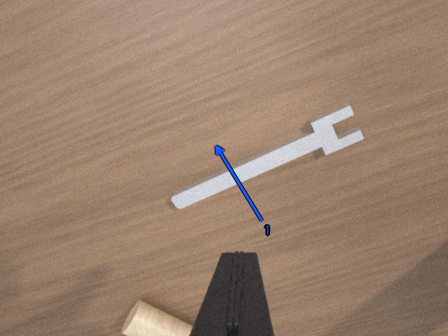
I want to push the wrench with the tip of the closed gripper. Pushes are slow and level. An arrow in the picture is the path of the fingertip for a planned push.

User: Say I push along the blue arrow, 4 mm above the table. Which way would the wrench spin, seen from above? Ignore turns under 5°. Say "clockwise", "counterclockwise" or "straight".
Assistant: clockwise
